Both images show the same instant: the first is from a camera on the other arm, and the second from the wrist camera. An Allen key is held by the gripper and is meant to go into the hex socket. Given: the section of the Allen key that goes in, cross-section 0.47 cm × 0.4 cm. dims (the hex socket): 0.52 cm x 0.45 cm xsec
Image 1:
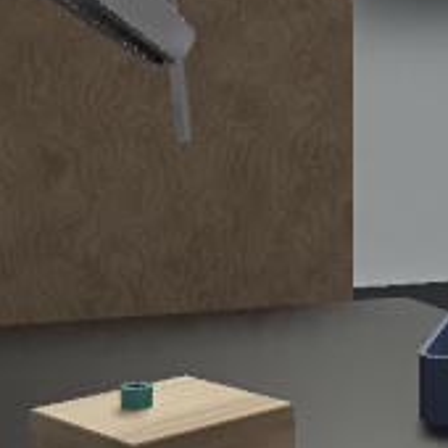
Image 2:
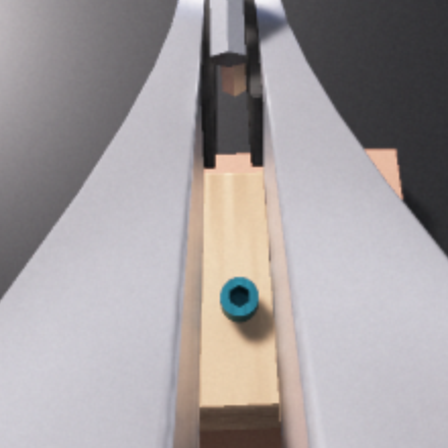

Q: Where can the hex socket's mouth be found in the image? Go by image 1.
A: [136, 386]

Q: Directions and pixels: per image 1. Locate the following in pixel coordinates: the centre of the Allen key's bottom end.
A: [183, 141]

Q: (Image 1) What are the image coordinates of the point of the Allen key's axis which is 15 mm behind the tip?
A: [178, 87]

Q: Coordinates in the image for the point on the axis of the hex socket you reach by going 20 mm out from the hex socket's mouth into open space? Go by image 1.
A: [134, 313]

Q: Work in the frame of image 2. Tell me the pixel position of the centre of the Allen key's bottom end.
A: [234, 84]

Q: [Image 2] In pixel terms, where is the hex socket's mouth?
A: [239, 296]

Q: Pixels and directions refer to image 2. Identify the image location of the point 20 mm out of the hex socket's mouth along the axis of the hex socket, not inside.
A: [239, 268]

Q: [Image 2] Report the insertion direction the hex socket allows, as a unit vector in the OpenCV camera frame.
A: [-0.02, 0.56, 0.83]

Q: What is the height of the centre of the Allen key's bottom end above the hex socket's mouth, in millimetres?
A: 66

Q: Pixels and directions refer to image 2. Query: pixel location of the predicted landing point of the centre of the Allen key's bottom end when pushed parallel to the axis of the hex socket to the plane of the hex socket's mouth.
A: [236, 218]

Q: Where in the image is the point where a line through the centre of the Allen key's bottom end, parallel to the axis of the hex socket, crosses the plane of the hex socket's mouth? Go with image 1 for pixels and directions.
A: [187, 374]

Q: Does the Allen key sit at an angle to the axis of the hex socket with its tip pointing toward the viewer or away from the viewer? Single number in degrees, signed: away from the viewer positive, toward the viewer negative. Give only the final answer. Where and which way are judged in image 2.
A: 6

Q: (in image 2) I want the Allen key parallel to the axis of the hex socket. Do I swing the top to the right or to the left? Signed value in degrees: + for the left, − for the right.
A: -1

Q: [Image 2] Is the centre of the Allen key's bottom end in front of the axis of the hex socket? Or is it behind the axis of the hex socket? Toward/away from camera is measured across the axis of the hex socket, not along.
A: behind

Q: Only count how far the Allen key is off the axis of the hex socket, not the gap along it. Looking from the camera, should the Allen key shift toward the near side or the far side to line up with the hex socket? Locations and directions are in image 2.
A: Near side
